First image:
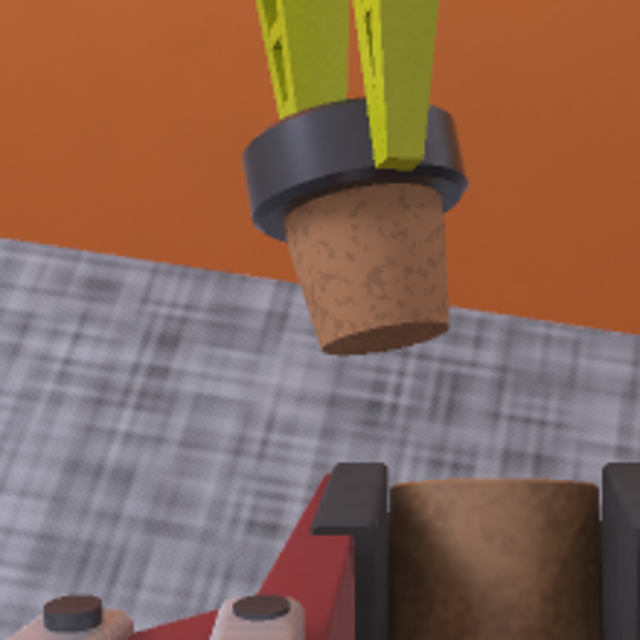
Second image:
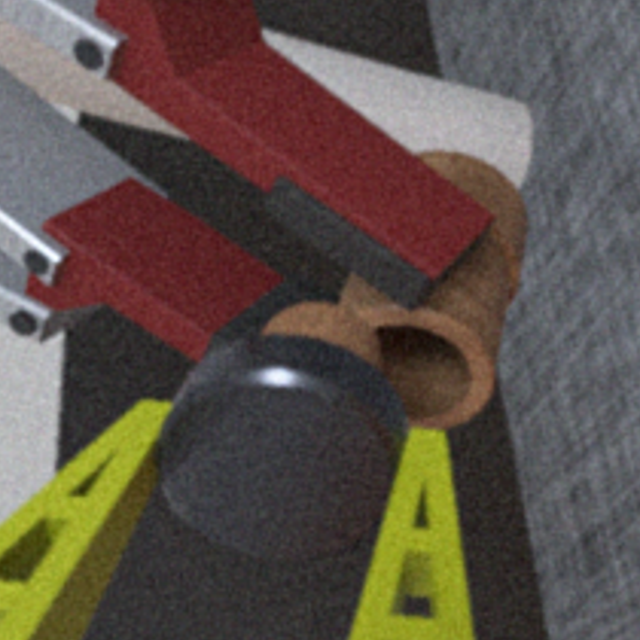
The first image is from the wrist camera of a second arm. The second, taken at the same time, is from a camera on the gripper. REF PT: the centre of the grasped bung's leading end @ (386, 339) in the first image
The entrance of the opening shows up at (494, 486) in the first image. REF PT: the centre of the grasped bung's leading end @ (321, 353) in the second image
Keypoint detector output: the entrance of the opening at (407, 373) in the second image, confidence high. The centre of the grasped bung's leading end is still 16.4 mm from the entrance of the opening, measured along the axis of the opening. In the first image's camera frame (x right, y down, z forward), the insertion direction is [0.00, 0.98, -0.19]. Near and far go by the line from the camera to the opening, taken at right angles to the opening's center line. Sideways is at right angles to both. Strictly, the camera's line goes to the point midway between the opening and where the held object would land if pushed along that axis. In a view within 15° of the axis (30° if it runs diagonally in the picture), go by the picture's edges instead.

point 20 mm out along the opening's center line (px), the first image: (493, 333)
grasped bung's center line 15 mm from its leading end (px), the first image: (364, 220)
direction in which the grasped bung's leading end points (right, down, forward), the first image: [0.19, 0.97, -0.17]
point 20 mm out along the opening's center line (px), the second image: (382, 469)
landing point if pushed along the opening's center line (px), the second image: (350, 278)
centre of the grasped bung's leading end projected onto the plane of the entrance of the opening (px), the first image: (384, 477)
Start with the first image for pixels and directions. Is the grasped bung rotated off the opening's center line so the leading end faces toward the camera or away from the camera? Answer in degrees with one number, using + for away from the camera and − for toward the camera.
0
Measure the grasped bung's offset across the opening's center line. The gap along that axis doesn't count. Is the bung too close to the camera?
Yes.
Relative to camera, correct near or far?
Far
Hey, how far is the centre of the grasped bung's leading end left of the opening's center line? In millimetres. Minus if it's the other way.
13.4
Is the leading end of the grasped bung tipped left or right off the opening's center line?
right
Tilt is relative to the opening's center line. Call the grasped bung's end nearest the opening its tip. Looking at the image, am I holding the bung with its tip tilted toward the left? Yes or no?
No
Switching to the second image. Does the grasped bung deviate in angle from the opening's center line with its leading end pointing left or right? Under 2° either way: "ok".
ok
